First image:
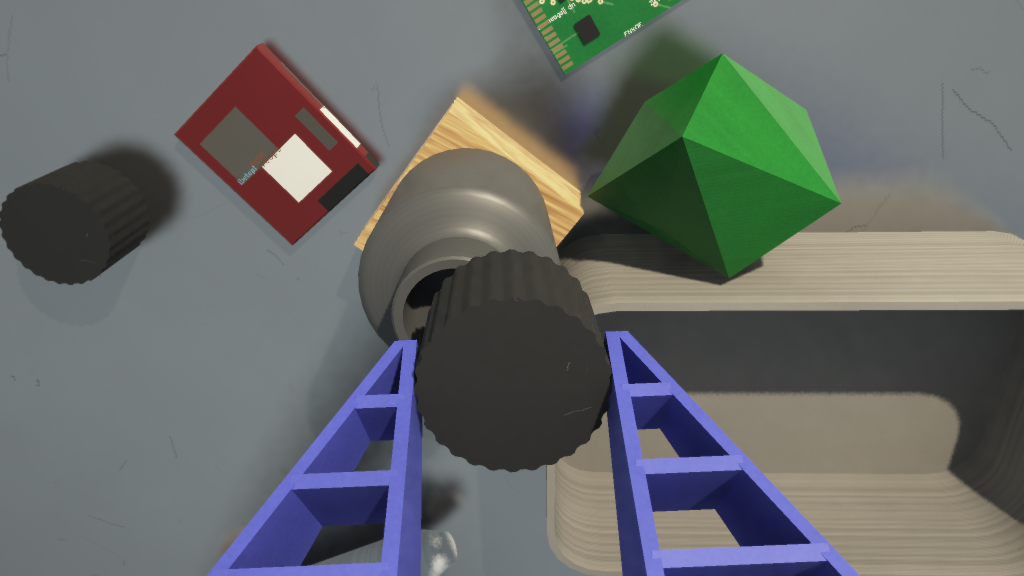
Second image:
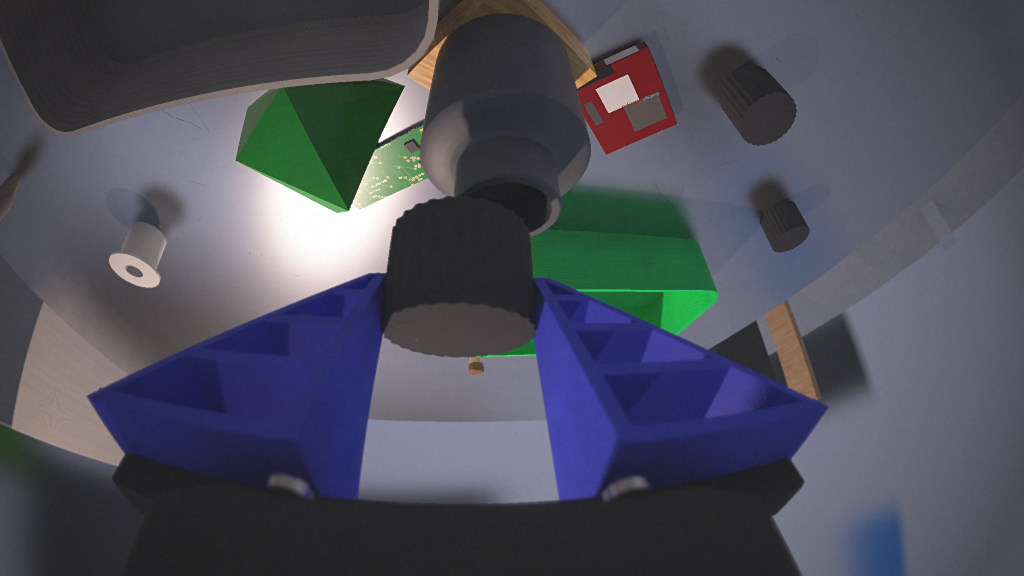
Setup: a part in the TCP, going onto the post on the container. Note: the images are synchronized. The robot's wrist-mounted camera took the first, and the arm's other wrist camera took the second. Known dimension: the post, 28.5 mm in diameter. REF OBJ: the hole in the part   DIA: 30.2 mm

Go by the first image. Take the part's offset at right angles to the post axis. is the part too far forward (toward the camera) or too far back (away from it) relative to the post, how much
too far forward, 2.2 mm

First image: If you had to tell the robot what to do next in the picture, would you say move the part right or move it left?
I'd say move it left.
